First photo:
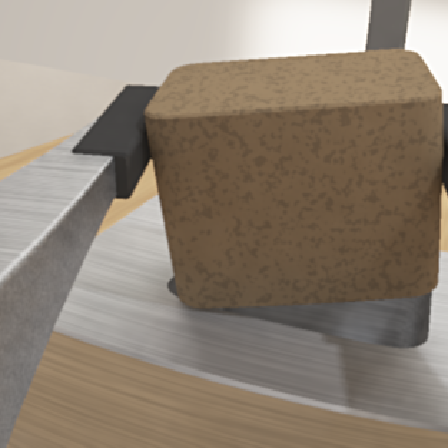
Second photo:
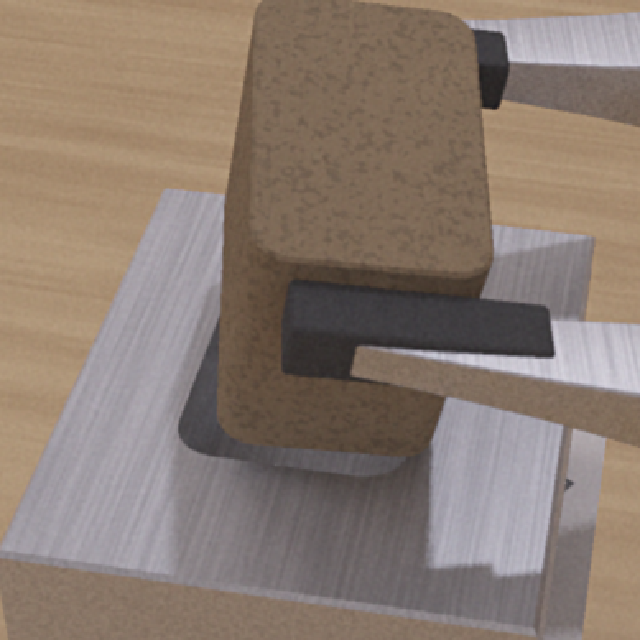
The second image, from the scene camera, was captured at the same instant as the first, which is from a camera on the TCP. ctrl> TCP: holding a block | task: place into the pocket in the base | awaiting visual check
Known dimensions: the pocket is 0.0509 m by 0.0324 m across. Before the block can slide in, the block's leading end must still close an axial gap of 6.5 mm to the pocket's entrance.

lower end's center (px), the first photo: (307, 259)
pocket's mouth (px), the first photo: (306, 287)
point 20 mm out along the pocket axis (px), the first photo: (319, 195)
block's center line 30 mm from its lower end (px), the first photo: (296, 118)
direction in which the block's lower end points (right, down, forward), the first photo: [0.09, 0.94, 0.34]
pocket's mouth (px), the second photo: (320, 348)
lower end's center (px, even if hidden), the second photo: (324, 315)
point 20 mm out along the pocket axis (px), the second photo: (319, 236)
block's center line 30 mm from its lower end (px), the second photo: (359, 167)
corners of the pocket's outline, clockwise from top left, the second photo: (250, 234), (455, 258), (402, 482), (167, 450)
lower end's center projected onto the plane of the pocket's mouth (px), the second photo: (324, 350)
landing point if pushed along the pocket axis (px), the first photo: (303, 288)

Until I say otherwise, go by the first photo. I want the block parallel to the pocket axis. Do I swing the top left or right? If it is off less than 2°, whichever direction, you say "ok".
right

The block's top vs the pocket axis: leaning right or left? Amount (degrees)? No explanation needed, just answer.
left, 11°

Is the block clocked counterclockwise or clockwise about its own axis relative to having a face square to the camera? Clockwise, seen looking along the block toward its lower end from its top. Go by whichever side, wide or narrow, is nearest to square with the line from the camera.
clockwise

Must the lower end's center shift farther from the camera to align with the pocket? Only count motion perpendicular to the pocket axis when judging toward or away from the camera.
yes

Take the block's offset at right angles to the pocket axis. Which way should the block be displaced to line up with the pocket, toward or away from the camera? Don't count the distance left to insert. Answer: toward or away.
away

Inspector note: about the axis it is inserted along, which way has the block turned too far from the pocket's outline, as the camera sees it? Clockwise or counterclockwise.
counterclockwise

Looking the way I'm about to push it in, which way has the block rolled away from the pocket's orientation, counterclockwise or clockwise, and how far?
Counterclockwise, 13°.

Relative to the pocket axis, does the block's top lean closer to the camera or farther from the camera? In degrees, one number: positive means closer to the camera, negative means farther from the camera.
+10

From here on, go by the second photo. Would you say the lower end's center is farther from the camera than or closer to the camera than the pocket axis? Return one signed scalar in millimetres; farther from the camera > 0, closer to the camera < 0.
-0.5

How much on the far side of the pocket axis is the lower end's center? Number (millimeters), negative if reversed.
-0.5
